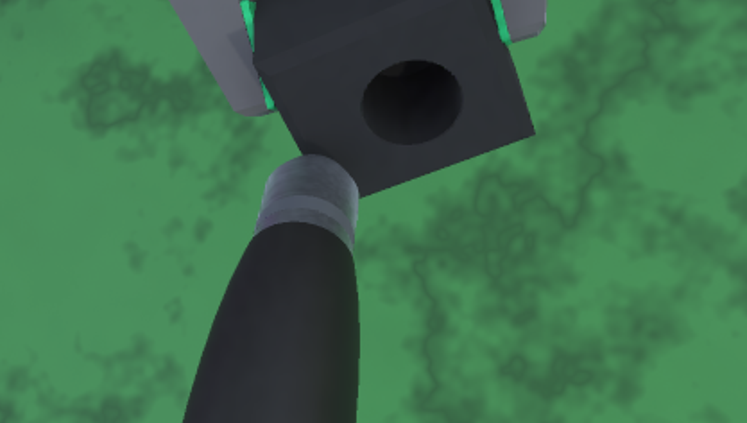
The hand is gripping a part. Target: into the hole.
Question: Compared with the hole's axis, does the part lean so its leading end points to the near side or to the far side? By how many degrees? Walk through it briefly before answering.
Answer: Leading end at x=313, y=185
50 mm back along its center line: x=274, y=398
If it were straight, that would be at x=325, y=406
The difference has a component of 11.1 px to the near side
At about 4.99 px/mm, that's 11.1 / 4.99 = 2.2 mm
Its rear end leans asin(2.2 / 50) = 3° that way, so its leading end points to the far side
=> 3° to the far side
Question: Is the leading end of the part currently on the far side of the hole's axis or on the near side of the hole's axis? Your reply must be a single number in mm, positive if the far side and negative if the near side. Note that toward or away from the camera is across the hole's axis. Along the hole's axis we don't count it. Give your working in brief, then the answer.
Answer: Leading end at x=313, y=185, hole at x=411, y=104
Gap along the axis ≈ 3.6 mm
Pushed straight in, it lands at x=313, y=172
Its miss has a component of 54.5 px to the far side
Scale that way ≈ 4.96 px/mm
Offset = 54.5 / 4.96 = 11.0 mm
=> 11.0
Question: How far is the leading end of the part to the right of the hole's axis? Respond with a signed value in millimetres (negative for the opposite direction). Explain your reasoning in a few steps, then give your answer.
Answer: Leading end at x=313, y=185, hole at x=411, y=104
Gap along the axis ≈ 3.6 mm
Pushed straight in, it lands at x=313, y=172
Its miss has a component of 105.5 px left
Scale that way ≈ 6.05 px/mm
Offset = 105.5 / 6.05 = 17.4 mm
=> -17.4
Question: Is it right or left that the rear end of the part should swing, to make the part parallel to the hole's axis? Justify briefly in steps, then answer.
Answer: Leading end at x=313, y=185
50 mm back along its center line: x=274, y=398
If it were straight, that would be at x=325, y=406
The difference has a component of 49.0 px left
At about 7.33 px/mm, that's 49.0 / 7.33 = 6.7 mm
Its rear end leans asin(6.7 / 50) = 8° that way, so its leading end points right
=> Right
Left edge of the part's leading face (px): x=277, y=186
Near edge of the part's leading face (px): x=309, y=154
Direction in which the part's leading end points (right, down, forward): [0.16, -0.65, 0.74]
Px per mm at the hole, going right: 6.2
